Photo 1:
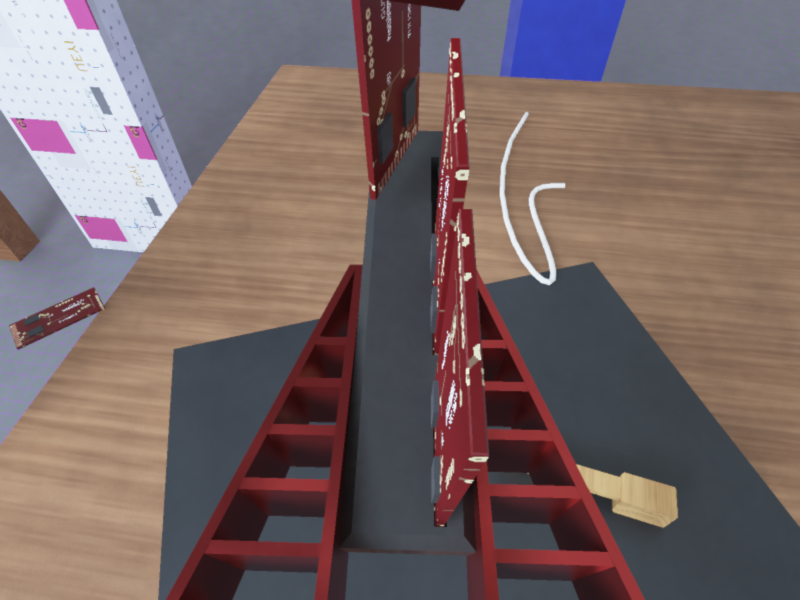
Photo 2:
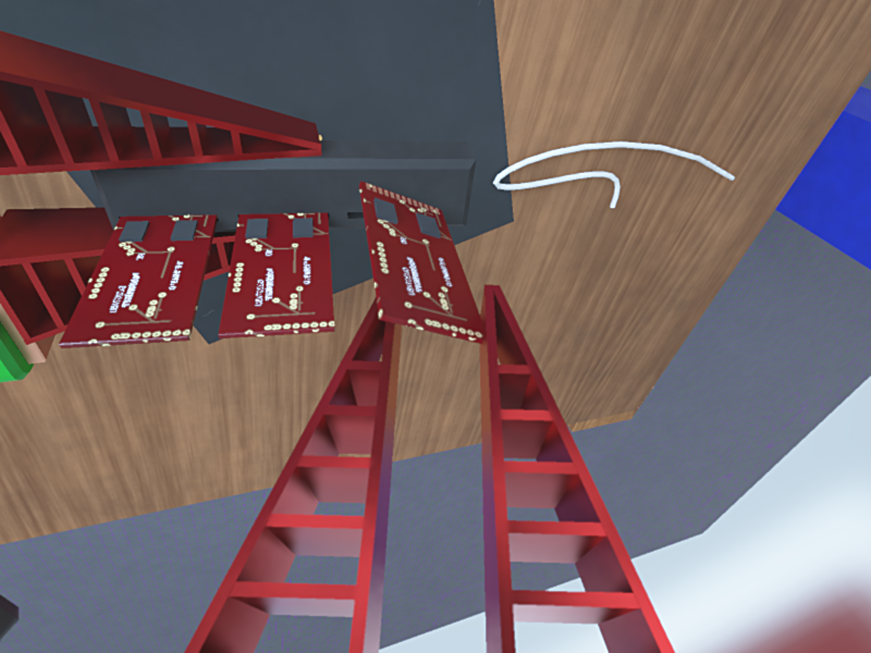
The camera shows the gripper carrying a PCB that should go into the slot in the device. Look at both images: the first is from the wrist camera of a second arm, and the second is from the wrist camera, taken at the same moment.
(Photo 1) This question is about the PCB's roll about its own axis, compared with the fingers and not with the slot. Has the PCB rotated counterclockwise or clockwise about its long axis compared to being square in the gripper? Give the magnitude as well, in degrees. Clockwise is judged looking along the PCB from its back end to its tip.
clockwise, 26°
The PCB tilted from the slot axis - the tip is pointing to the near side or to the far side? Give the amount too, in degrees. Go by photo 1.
0°
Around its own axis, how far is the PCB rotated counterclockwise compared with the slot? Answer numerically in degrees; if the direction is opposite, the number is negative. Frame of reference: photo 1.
-22
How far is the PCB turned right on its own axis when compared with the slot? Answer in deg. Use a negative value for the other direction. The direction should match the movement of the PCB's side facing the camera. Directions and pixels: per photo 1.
-22
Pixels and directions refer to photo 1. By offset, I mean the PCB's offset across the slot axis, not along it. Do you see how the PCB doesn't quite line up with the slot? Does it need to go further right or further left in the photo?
It needs to go further right.
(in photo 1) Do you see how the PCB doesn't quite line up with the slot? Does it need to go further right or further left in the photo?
It needs to go further right.
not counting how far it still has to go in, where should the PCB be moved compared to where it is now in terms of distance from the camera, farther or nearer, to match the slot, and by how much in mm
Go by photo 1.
nearer, 2.2 mm
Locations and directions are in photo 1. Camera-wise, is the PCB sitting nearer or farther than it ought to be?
farther
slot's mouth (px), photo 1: (435, 193)
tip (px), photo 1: (395, 163)
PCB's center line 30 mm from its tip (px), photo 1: (392, 56)
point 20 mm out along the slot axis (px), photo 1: (439, 134)
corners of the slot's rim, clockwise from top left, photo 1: (430, 156), (439, 156), (440, 233), (431, 233)
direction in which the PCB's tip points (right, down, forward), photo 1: [0.01, 0.52, 0.86]
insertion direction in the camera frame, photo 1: [0.01, 0.52, 0.86]
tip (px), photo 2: (401, 197)
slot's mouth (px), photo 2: (390, 214)
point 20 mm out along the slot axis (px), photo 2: (397, 247)
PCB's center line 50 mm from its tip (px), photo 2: (428, 298)
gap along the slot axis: 8.5 mm
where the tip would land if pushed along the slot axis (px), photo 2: (398, 184)
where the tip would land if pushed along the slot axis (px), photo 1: (396, 186)
